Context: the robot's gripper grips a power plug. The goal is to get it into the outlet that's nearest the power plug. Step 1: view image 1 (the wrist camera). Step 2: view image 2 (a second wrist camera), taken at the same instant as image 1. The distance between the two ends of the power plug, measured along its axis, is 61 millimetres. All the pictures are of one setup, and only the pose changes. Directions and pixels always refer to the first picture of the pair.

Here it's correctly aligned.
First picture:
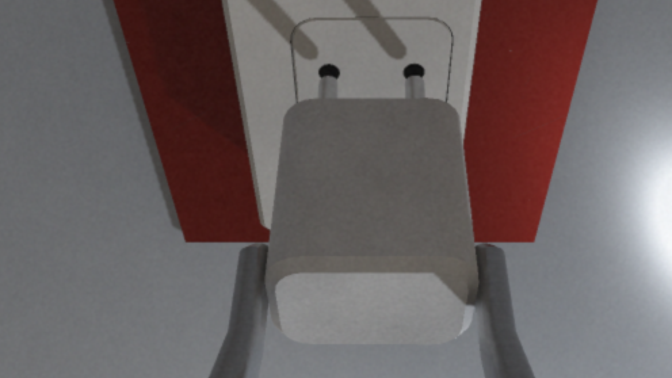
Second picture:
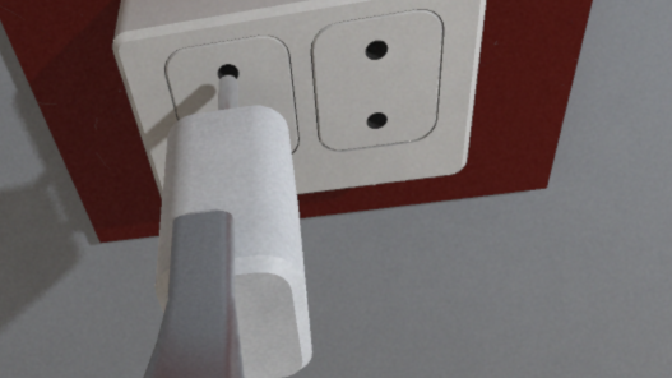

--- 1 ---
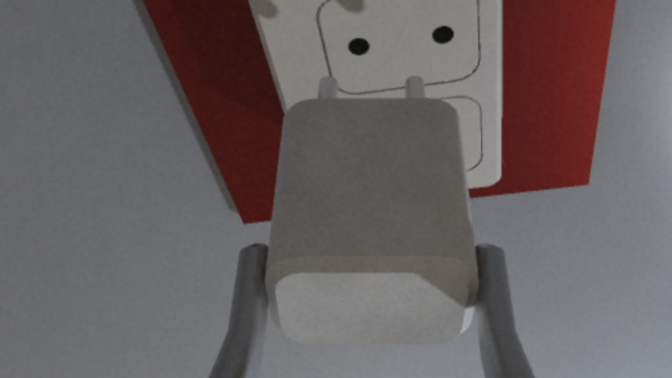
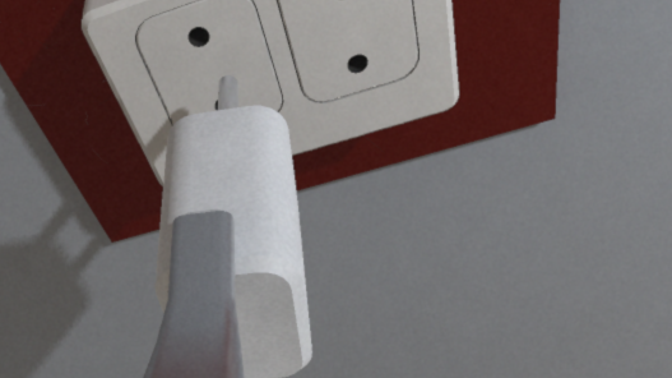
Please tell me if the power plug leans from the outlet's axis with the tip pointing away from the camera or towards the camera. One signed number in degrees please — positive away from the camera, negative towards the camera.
4
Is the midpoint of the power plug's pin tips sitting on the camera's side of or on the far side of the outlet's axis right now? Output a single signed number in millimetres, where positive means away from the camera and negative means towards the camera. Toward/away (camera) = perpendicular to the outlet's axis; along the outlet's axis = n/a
3.2
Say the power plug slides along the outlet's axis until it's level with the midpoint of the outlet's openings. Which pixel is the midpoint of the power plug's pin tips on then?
(370, 54)
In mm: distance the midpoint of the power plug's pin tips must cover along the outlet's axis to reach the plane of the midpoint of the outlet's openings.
9.4 mm

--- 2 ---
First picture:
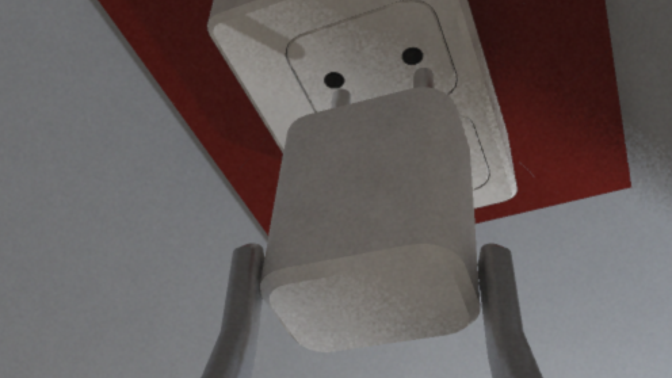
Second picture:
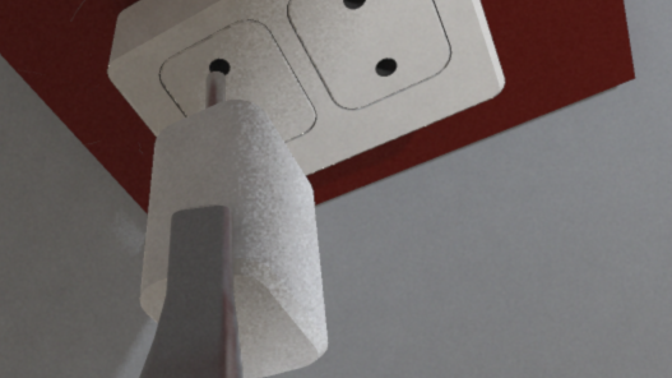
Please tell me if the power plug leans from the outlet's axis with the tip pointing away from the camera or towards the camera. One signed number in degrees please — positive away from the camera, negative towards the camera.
1
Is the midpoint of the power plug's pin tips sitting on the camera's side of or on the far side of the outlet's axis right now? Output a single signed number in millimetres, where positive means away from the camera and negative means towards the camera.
-0.6
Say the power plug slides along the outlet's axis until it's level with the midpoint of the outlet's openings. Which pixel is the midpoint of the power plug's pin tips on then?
(381, 66)
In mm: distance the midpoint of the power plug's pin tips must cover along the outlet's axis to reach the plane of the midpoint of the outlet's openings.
6.8 mm

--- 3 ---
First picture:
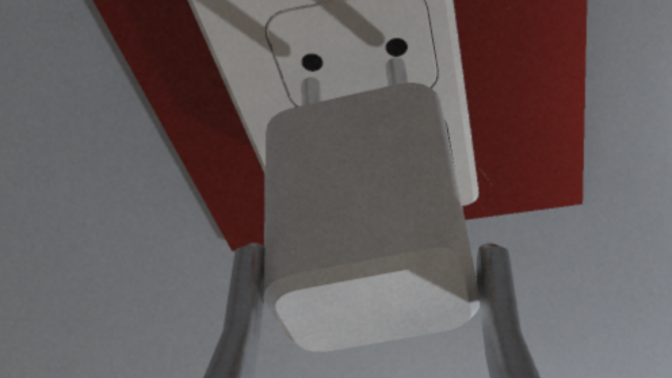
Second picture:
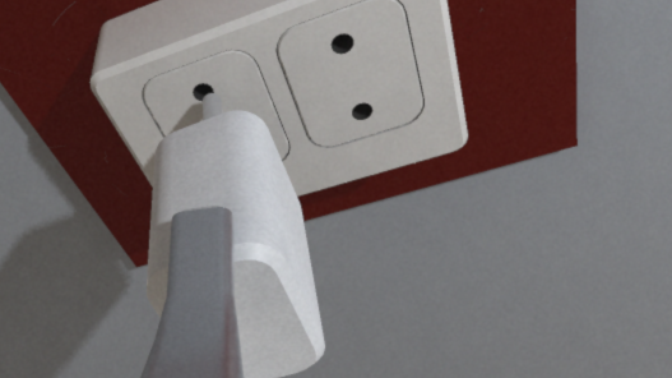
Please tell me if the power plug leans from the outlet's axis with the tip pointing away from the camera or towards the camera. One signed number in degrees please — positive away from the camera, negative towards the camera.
-2
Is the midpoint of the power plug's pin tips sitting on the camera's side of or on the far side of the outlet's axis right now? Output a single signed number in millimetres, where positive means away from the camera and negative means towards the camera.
2.1
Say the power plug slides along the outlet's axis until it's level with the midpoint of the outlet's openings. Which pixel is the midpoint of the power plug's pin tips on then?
(352, 63)
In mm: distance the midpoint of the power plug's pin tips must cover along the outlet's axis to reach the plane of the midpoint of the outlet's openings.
3.9 mm
